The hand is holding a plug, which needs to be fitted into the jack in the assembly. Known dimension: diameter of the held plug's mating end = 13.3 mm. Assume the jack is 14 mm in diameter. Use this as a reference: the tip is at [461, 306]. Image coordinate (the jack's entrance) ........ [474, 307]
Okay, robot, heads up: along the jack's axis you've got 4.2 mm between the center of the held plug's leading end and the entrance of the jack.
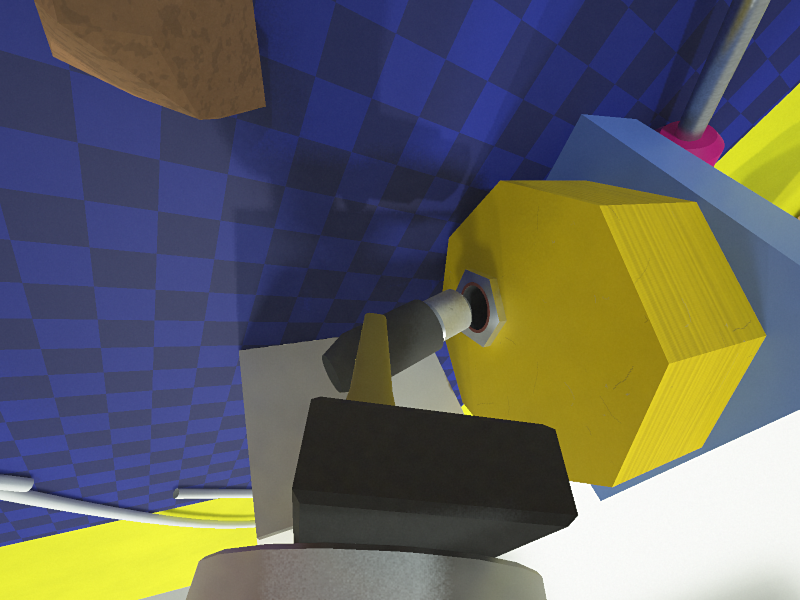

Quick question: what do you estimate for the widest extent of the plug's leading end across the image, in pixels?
30 px
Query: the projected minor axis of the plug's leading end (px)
17 px
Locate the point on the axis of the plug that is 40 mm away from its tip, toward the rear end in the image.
[347, 365]
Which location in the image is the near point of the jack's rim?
[487, 305]
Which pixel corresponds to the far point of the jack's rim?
[462, 309]
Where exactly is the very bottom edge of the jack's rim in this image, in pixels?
[477, 329]
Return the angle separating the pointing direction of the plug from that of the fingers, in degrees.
53°
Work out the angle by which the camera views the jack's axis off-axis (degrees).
57°
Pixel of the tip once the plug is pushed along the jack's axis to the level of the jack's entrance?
[472, 304]
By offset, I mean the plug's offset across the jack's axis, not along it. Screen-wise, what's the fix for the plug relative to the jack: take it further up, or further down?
Take it further down on the screen.
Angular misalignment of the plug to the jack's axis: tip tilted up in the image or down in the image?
Up
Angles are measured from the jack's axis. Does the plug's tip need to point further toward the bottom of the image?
Yes
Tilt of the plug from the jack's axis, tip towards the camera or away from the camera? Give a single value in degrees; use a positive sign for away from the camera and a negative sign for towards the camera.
+4
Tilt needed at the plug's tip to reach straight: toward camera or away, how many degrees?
Toward, 4°
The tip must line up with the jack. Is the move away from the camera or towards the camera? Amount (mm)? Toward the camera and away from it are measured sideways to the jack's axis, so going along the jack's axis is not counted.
Towards, 0.6 mm
